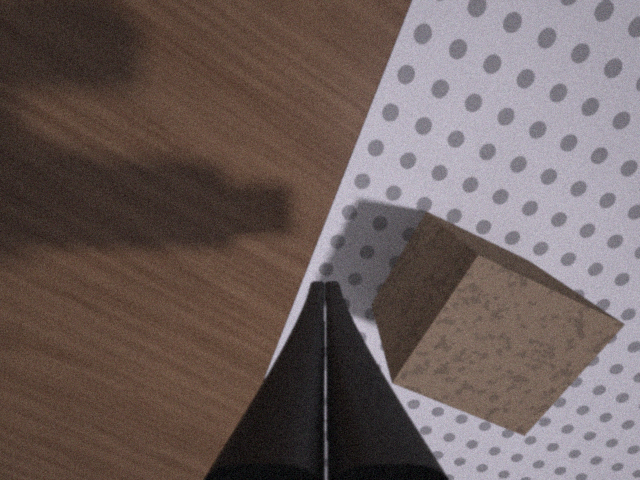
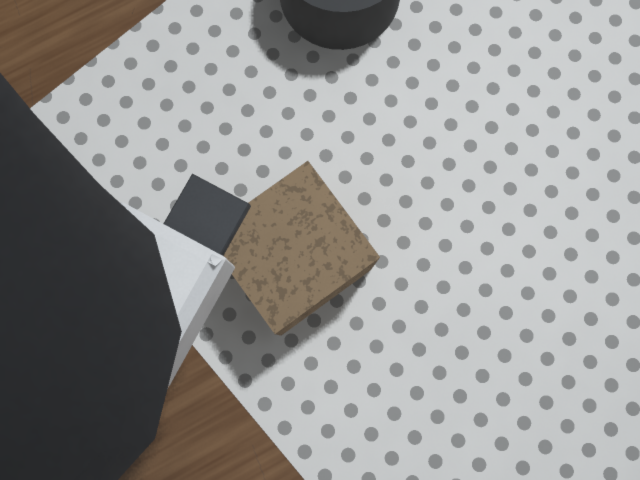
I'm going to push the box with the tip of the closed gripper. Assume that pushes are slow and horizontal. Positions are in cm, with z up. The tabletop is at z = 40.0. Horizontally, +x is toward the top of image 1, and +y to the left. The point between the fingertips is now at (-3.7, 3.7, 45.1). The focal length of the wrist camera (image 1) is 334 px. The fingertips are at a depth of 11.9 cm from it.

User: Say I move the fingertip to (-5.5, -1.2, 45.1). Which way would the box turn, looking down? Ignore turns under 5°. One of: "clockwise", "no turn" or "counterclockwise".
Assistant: no turn

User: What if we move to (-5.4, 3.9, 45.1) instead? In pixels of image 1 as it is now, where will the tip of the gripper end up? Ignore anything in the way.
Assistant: (317, 327)

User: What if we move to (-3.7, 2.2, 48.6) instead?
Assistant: (382, 347)

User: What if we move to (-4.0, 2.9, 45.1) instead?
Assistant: (346, 294)

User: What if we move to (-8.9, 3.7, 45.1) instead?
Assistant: (324, 401)
